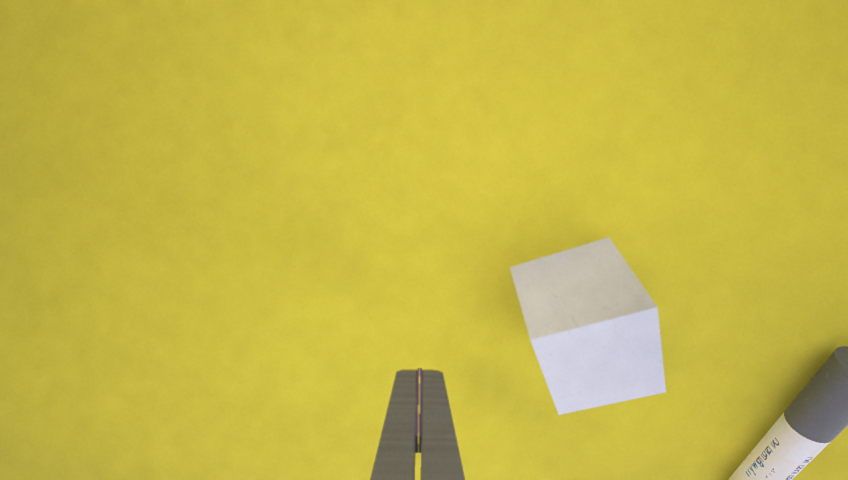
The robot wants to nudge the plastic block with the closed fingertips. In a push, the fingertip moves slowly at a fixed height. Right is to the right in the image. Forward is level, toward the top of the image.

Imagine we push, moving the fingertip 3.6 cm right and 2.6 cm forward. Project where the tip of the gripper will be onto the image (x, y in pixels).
(546, 318)

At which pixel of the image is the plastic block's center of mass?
(583, 326)

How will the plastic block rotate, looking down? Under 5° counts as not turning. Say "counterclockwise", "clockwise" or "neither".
clockwise

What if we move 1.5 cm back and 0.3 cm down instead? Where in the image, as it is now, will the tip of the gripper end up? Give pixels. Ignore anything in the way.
(419, 398)

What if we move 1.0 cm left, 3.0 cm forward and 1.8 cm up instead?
(373, 361)
